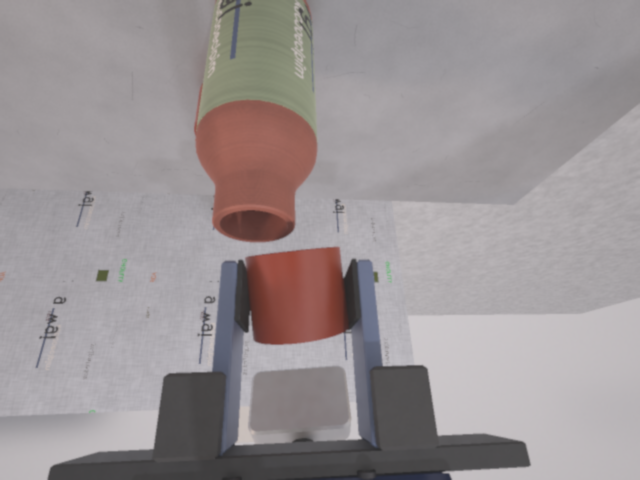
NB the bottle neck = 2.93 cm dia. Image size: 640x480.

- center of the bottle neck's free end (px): (254, 226)
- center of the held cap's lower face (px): (292, 251)
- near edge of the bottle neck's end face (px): (252, 207)
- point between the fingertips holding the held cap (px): (297, 270)
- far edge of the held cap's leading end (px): (288, 253)
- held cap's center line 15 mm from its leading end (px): (297, 293)
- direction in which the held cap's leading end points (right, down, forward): [-0.11, -0.99, 0.05]
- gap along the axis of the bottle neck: 8.6 mm
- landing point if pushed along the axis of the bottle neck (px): (292, 230)
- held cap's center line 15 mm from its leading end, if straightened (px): (293, 292)
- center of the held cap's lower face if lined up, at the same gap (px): (253, 248)

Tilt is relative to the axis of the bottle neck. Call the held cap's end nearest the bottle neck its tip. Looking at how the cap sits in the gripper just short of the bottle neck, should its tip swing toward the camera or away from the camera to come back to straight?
Its tip should swing 20.6° away from the camera.

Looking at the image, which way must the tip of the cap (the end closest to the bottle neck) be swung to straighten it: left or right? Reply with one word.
right

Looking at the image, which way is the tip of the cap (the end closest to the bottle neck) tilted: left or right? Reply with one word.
left

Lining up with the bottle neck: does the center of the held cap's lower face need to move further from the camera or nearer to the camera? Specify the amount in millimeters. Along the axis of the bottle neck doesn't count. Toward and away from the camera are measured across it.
2.3 mm nearer

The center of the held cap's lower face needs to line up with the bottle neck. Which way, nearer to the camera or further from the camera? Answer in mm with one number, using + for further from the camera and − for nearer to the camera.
-2.3
